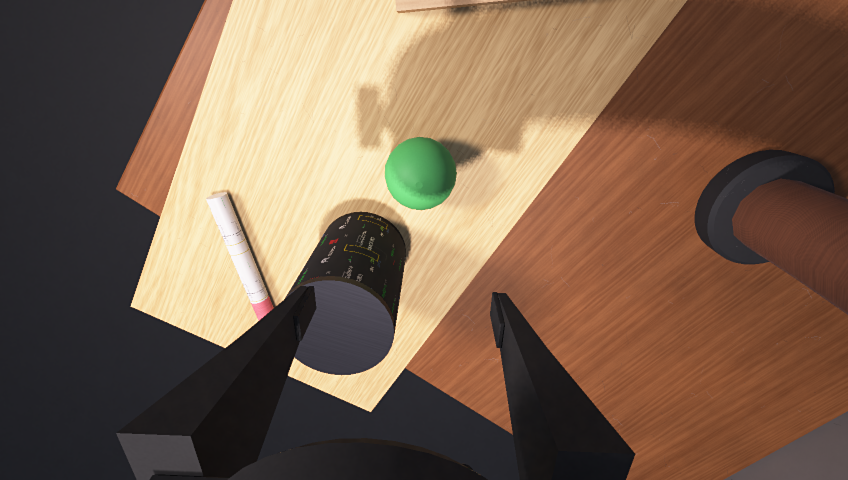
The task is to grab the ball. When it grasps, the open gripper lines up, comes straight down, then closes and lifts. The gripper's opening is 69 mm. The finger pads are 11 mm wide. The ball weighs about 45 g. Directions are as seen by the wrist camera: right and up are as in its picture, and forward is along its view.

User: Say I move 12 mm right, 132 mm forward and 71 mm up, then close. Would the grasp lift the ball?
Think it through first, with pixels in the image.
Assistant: Open fingertips: (380, 172) and (476, 175)
Their height above the table: 30 mm
Way in: clear.
The fingers overlap it by 22 mm from their tips.
Width at the pads: 51 mm
Once gripped, the pads press on it about 10° from head-on.
Weight: about 45 g
Center of mass: (420, 174), 2 mm horizontally from the middle of where it's gripped
The pads can hold that.
Answer: Yes.

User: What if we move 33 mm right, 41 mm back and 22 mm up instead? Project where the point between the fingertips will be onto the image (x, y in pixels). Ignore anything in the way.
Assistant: (510, 246)

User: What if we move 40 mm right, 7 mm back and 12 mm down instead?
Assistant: (508, 334)

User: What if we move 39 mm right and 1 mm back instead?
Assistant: (503, 300)

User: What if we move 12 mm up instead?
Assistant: (402, 269)

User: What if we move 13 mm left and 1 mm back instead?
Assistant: (370, 300)

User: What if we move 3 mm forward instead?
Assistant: (403, 298)

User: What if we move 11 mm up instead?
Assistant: (402, 271)

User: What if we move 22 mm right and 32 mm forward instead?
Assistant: (453, 289)
